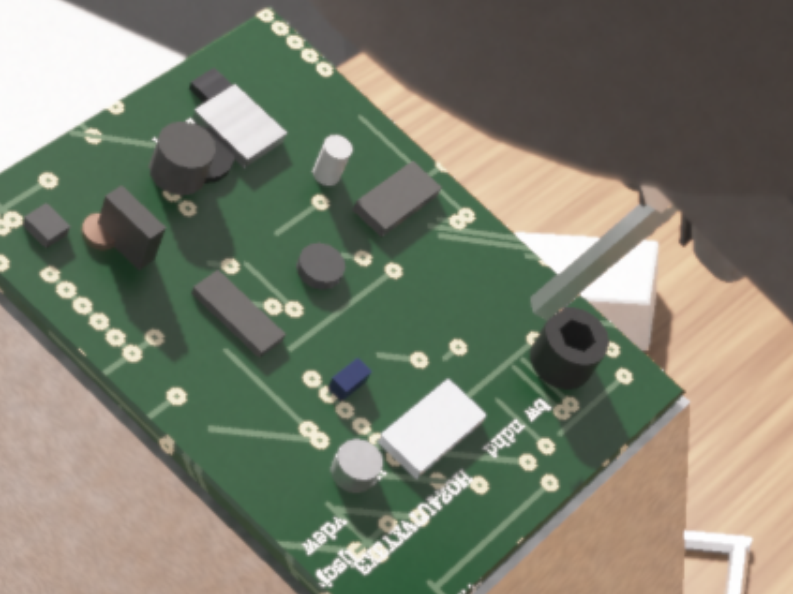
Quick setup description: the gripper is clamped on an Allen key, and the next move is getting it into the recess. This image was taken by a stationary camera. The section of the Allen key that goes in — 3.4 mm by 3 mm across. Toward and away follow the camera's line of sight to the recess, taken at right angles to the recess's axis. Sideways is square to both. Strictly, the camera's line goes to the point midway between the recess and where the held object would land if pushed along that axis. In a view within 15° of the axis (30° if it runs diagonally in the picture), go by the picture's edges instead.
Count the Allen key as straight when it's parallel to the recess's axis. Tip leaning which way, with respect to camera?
Away from the camera.

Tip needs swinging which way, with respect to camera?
Toward the camera.

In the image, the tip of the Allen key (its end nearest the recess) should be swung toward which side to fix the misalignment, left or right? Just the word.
right

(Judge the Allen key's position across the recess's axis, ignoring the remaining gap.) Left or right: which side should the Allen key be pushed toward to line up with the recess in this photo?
right

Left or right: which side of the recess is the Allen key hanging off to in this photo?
left

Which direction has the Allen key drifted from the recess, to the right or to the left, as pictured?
It has drifted to the left.
